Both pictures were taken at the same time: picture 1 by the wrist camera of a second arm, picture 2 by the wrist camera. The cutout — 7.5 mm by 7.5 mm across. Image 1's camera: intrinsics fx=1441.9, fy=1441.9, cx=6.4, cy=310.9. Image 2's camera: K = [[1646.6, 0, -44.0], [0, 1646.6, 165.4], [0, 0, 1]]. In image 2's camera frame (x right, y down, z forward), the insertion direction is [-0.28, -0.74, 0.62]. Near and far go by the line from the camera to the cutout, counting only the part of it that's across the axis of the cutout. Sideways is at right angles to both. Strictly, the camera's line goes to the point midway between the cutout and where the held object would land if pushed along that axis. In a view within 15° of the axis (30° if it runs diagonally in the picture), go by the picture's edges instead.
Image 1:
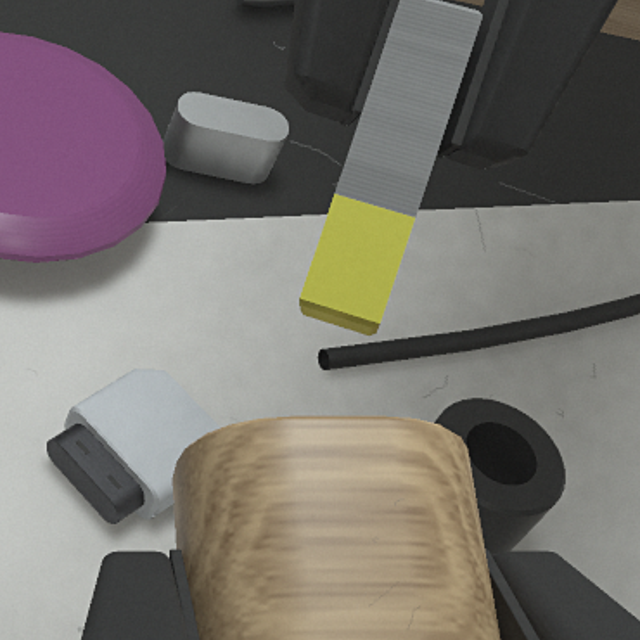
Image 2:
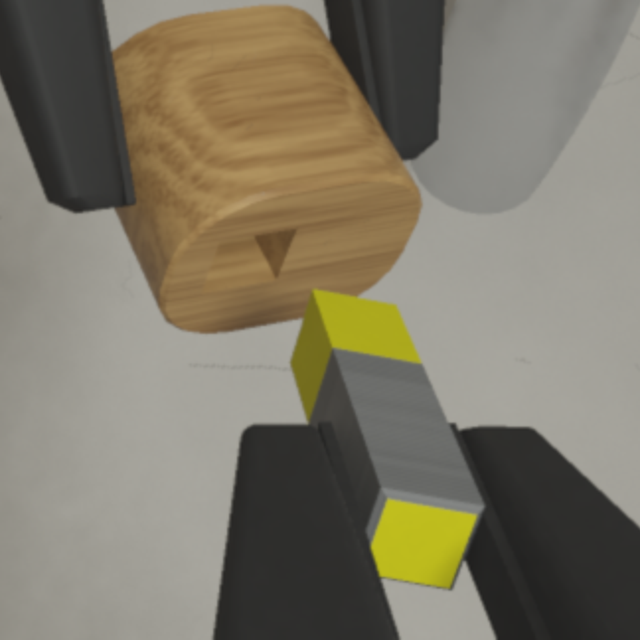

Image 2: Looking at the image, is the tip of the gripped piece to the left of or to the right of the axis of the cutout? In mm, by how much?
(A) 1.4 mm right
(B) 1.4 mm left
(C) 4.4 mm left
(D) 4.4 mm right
D

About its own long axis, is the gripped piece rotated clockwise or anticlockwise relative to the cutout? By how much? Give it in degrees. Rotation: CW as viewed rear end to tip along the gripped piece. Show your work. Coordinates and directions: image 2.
Across its tip, its midline runs from [305, 324] to [377, 337]
Matched to the cutout, that would run from [304, 328] to [378, 333]
So it's rolled about 8° clockwise
Final answer: Clockwise, 8 deg

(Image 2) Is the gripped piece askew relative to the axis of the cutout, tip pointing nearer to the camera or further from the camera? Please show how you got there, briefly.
If it were straight, the gripped piece would be seen about 62° from end-on
It's seen about 31° from end-on
Its rear end leans 62 - 31 = 31° nearer to the camera, so its tip points further from the camera
Final answer: Further

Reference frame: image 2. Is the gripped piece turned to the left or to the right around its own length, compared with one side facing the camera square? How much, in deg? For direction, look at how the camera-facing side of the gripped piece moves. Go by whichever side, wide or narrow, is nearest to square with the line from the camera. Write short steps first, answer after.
Across its tip, its midline runs from [305, 324] to [377, 337]
Square to the camera, that would run from [306, 342] to [377, 319]
So it's rolled about 33° to the right
Final answer: Right, 33 deg

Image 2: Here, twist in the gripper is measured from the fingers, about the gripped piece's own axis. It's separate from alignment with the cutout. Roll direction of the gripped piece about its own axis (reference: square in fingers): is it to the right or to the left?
Right

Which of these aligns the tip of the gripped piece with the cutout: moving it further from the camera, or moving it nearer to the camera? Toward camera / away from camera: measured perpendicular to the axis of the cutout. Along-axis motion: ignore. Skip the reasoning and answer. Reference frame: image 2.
Further
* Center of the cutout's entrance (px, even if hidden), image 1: [371, 460]
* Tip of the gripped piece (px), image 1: [336, 321]
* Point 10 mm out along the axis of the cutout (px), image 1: [357, 359]
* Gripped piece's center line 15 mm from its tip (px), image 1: [389, 163]
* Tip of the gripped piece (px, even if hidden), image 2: [341, 330]
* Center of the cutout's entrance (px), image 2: [248, 261]
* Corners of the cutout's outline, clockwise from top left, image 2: [219, 241], [297, 228], [276, 280], [201, 293]
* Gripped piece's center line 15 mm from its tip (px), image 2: [376, 428]
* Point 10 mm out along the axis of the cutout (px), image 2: [293, 351]
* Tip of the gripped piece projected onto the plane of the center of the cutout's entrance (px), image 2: [286, 226]
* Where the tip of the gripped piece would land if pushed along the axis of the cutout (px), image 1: [352, 439]
